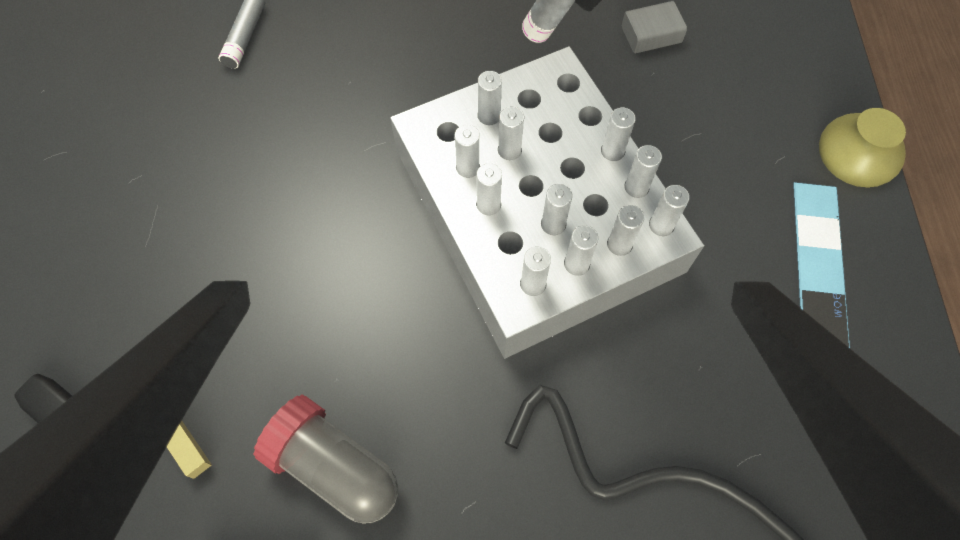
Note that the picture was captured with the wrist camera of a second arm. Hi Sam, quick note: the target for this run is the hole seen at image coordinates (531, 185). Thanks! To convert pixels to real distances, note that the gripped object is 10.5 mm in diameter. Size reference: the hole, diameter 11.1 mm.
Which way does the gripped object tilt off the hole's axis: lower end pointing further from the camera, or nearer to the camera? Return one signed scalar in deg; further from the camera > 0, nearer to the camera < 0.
+10
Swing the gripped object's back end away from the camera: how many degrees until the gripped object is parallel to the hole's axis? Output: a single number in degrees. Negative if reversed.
+10
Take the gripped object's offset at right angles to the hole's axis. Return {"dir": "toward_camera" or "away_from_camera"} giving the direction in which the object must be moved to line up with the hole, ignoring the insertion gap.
{"dir": "toward_camera"}
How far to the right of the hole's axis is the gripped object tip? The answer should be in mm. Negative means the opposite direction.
-5.0
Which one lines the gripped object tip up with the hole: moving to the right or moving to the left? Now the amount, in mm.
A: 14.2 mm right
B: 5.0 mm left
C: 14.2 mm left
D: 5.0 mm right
D
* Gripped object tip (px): [536, 29]
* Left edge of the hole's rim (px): [518, 184]
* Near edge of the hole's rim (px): [529, 196]
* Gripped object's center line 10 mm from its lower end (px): [546, 14]
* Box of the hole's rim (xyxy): [518, 175, 543, 196]
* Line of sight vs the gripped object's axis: 35°
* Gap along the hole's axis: 80.8 mm
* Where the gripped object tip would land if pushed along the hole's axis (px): [523, 154]
